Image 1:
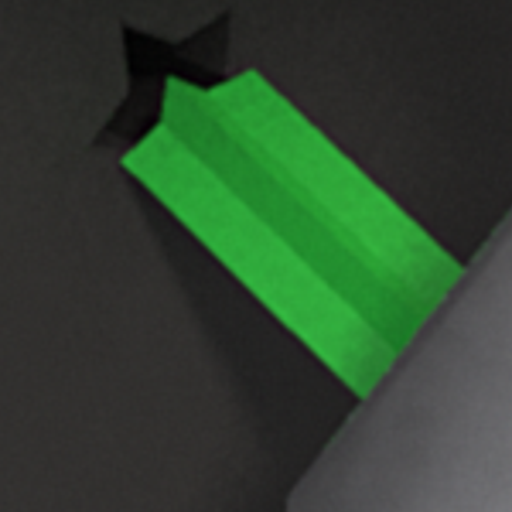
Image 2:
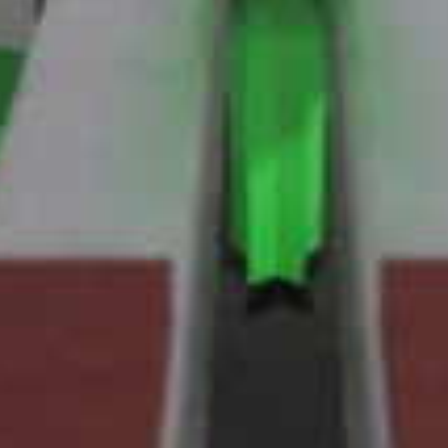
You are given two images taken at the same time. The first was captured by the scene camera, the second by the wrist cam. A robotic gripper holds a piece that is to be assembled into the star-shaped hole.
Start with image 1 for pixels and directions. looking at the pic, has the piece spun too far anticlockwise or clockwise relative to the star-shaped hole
clockwise

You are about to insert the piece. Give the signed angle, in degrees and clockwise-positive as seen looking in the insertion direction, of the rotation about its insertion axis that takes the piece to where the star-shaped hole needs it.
-5°

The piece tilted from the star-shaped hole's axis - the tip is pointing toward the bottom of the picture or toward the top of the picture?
Up

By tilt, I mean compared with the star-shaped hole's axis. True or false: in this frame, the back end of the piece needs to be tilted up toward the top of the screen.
True

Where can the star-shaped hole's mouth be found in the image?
(181, 102)

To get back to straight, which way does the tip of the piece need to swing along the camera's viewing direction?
Away from the camera

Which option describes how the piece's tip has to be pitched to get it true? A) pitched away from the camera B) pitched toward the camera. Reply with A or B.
A

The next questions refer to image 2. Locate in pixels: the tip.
(276, 254)

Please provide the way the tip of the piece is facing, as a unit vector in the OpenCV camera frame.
[-0.01, 0.79, 0.62]

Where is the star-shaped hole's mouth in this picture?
(276, 272)

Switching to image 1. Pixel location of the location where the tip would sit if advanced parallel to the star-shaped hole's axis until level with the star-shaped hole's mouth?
(180, 125)

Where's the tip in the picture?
(196, 132)

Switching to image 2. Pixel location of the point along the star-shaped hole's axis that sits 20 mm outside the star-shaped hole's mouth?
(284, 183)

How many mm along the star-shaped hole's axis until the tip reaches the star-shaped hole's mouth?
1.4 mm

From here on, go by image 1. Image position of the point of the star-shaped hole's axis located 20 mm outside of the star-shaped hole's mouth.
(412, 210)

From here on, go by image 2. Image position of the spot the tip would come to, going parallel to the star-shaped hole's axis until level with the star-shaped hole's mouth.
(276, 260)

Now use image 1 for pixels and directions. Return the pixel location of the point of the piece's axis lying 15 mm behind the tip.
(362, 294)

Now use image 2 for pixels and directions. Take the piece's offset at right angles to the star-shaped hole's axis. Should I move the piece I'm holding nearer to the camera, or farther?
I should move it nearer.

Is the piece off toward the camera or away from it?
away
